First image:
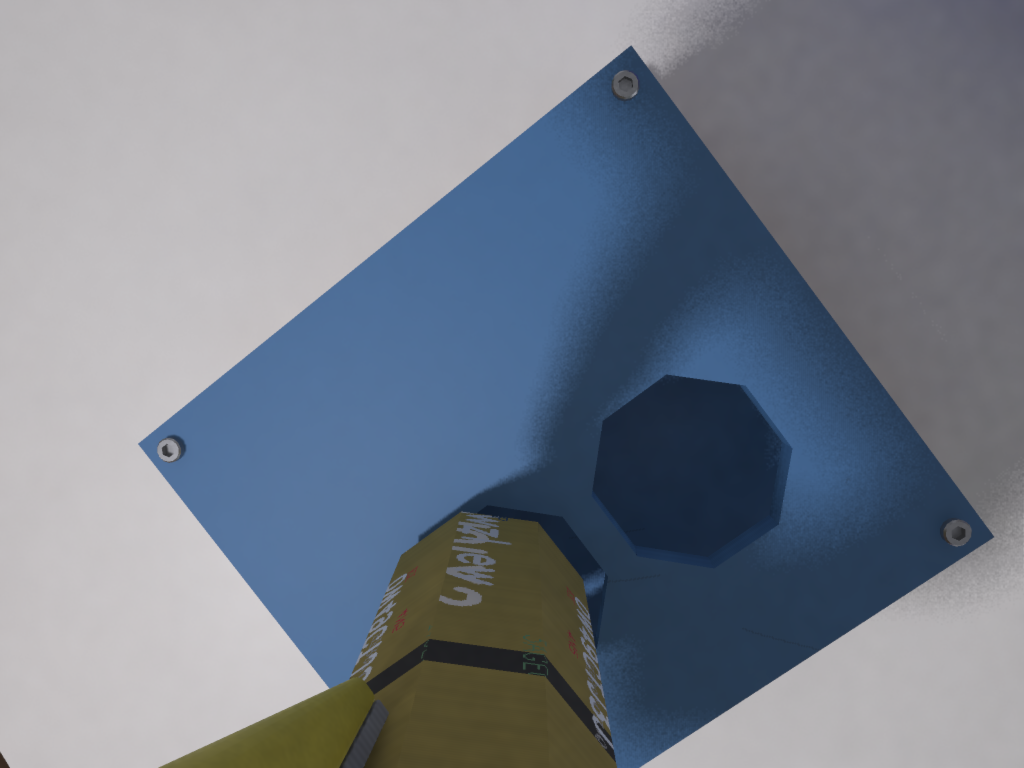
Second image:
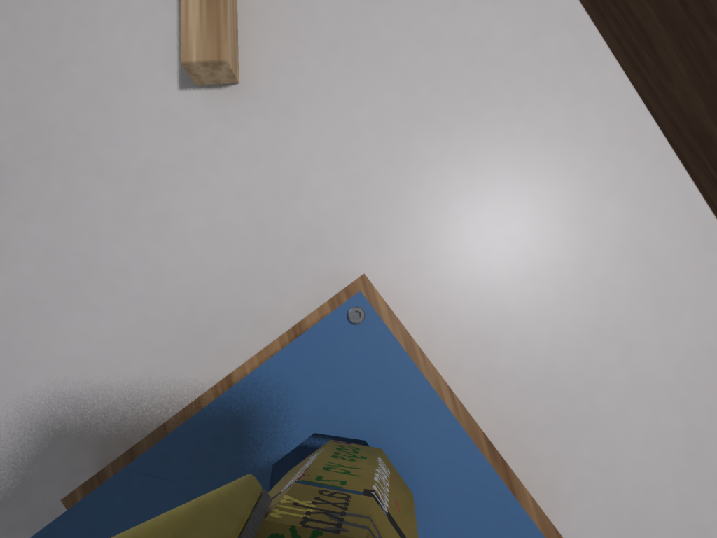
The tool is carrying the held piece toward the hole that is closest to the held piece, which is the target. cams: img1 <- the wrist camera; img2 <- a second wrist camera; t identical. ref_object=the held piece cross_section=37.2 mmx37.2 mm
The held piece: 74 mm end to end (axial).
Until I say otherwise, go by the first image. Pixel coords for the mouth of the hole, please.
(512, 598)
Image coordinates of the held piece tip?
(487, 602)
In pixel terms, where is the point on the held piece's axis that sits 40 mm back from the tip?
(472, 735)
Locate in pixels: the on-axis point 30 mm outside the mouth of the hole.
(497, 670)
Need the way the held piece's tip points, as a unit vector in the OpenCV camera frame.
[0.01, -0.18, 0.98]
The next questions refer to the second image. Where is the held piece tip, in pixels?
(346, 510)
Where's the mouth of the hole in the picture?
(330, 501)
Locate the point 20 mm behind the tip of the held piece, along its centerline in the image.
(337, 534)
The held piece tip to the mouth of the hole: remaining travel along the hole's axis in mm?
4.5 mm
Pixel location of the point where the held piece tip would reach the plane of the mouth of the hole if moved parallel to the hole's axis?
(346, 504)
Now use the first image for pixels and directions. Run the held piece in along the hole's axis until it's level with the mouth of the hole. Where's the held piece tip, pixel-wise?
(489, 593)
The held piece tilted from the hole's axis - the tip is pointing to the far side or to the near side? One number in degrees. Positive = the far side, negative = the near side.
-4
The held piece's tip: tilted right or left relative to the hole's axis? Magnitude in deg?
left, 5°
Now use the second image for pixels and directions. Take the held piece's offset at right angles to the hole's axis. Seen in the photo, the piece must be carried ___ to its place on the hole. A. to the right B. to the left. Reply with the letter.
B
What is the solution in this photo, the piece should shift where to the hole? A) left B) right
A
